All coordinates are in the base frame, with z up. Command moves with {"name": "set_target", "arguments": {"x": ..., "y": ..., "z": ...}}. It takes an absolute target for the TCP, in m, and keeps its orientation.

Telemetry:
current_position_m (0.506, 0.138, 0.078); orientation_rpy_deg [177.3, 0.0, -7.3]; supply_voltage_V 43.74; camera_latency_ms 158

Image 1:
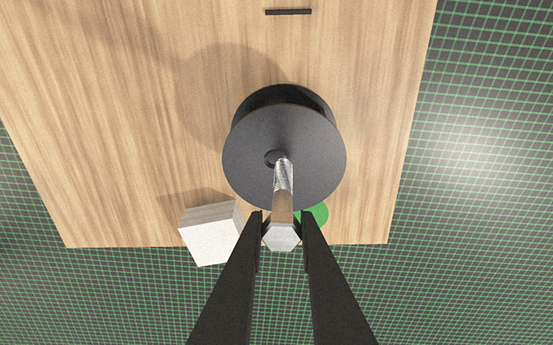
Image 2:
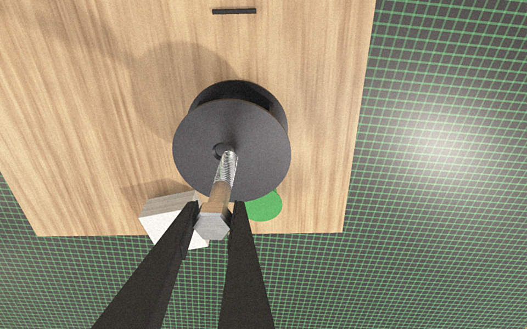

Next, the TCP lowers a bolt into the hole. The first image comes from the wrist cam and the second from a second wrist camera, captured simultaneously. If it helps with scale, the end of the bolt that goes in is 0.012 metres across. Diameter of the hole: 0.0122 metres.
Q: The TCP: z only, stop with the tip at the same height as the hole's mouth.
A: {"name": "set_target", "arguments": {"x": 0.506, "y": 0.138, "z": 0.071}}
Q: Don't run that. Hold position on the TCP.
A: {"name": "set_target", "arguments": {"x": 0.506, "y": 0.138, "z": 0.078}}
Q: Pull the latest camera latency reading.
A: 158 ms
